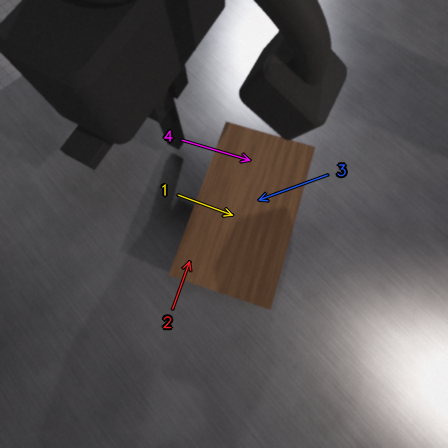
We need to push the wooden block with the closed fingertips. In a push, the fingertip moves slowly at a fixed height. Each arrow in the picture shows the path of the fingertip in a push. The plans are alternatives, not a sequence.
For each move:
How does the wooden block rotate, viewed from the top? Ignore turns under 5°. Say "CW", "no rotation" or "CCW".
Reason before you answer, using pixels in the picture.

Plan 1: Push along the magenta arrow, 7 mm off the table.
Center of mass: [243, 217]
Path: [181, 140] to [249, 160]
Looking along the push, its line passes 52 mm left of the center of mass.
Pushing on the left turns it clockwise.
Answer: CW

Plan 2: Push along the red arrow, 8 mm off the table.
Center of mass: [243, 217]
Path: [172, 309] to [189, 261]
Looking along the push, its line passes 28 mm left of the center of mass.
Pushing on the left turns it clockwise.
Answer: CW
